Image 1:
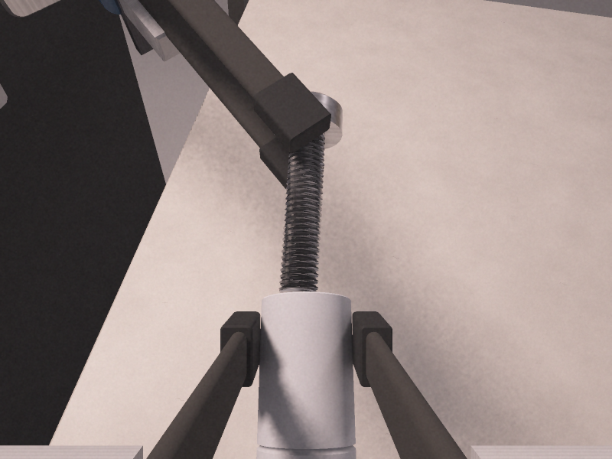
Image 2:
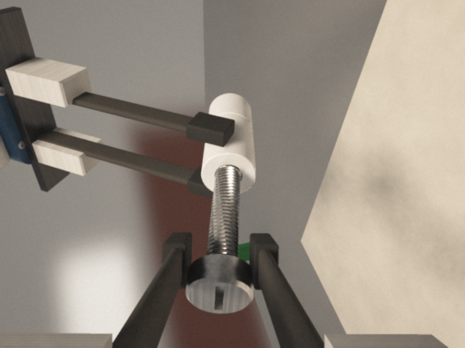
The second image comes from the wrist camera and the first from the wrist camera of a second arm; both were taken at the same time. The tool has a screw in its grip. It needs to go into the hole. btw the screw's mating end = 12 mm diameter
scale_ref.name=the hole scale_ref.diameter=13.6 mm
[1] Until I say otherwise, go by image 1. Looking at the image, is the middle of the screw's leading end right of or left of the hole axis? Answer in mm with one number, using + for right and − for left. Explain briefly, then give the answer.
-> Tip at (298, 293), hole at (306, 300)
Gap along the axis ≈ 1.8 mm
Pushed straight in, it lands at (298, 299)
Its miss has a component of 7.9 px left
Scale that way ≈ 3.39 px/mm
Offset = 7.9 / 3.39 = 2.3 mm
Answer: -2.3
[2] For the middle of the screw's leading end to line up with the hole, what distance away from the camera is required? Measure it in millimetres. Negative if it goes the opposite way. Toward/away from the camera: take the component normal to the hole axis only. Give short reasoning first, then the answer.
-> Image 1: tip at (298, 293), hole at (306, 300)
Image 2: tip at (227, 174), hole at (228, 175)
Let g be the gap along the axis, d the offset away from image 1's camera, and s the offset to the right in image 1
s ≈ -2.3 mm
In image 1 it looks 1.9 mm out along the axis: 0.98 g - 0.18 d = 1.9
In image 2 it looks -0.4 mm across the axis (right is positive): 1.0 d - 0.03 s = -0.4
Solving: g = 1.9 mm, d = -0.5 mm
Answer: 0.5
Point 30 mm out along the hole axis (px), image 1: (306, 206)
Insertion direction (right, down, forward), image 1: [0.00, 0.94, -0.33]
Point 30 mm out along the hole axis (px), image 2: (227, 221)
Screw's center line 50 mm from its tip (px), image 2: (221, 265)
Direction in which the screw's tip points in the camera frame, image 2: [0.04, -0.66, 0.75]
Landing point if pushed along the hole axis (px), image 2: (228, 172)
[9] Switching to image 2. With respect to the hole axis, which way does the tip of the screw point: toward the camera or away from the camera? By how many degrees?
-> Toward, 3°
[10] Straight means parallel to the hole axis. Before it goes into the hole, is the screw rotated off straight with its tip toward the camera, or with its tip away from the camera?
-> It's rotated with its tip toward the camera.
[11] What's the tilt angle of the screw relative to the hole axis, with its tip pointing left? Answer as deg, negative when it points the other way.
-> -2
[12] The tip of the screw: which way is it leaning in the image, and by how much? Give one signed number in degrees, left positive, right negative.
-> -2°
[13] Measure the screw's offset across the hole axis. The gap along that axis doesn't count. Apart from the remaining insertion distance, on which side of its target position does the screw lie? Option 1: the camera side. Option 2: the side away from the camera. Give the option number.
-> 1
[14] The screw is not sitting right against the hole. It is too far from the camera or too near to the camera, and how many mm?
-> Too near to the camera, by 2.4 mm.
